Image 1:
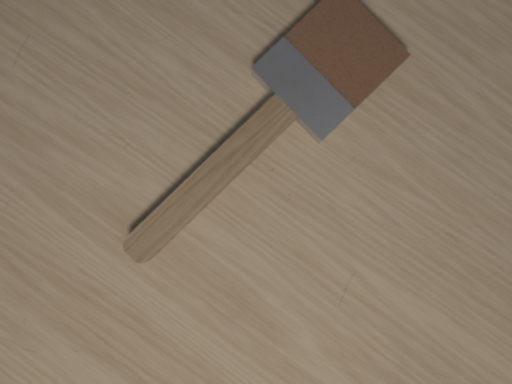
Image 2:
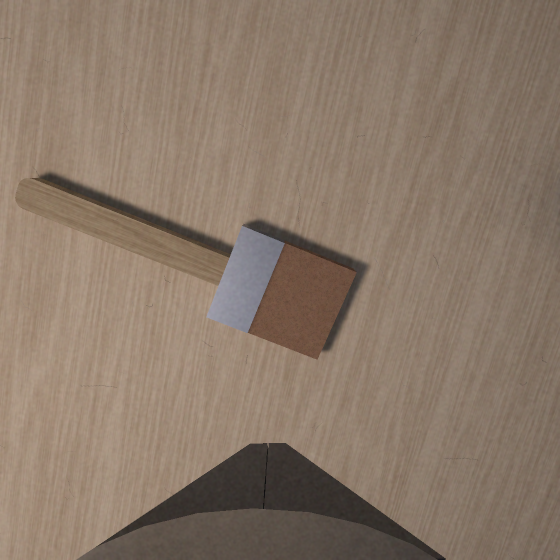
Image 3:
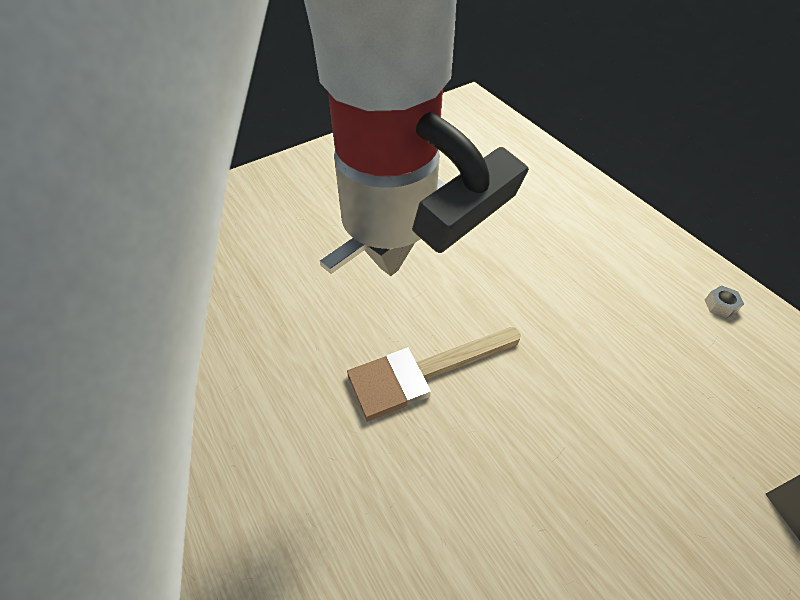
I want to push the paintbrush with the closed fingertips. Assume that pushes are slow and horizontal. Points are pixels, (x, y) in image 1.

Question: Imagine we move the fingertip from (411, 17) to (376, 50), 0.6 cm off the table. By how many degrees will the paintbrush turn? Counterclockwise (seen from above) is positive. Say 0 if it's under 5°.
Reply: 0
